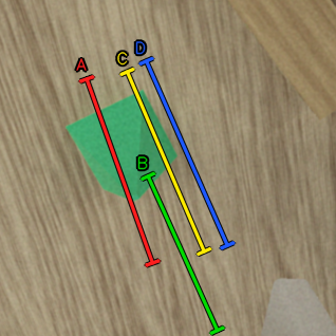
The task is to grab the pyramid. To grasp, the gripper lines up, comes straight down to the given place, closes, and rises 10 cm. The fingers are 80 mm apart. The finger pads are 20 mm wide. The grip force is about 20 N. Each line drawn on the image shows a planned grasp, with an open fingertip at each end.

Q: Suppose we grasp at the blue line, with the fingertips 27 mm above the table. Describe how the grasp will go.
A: The fingers miss it, and close on air.
